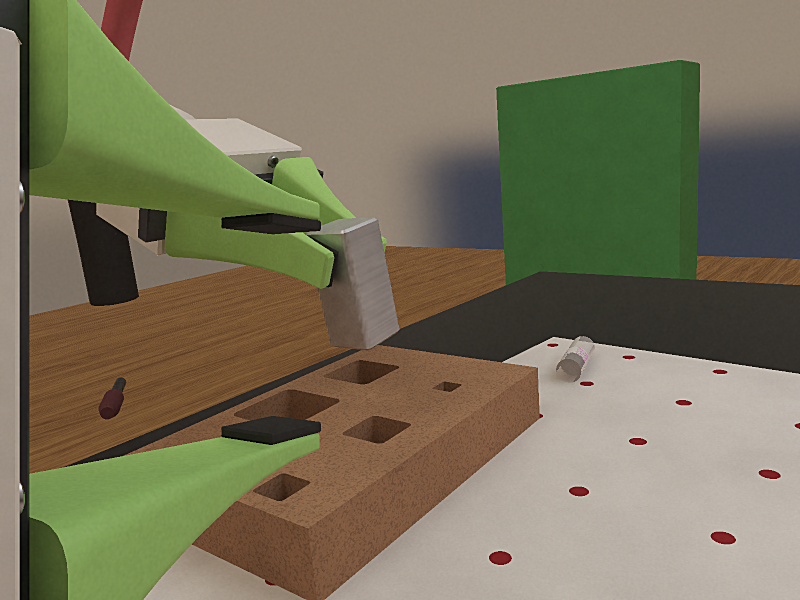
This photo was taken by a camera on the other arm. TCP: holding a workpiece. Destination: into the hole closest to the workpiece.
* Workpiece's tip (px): [365, 338]
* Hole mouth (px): [376, 429]
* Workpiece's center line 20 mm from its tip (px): [354, 288]

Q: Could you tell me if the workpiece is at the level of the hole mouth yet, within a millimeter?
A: No
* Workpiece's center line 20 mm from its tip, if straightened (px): [360, 287]

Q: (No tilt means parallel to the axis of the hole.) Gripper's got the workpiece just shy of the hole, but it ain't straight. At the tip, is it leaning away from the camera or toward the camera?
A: Away

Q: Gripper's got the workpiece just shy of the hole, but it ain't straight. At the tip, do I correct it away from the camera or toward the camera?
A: Toward
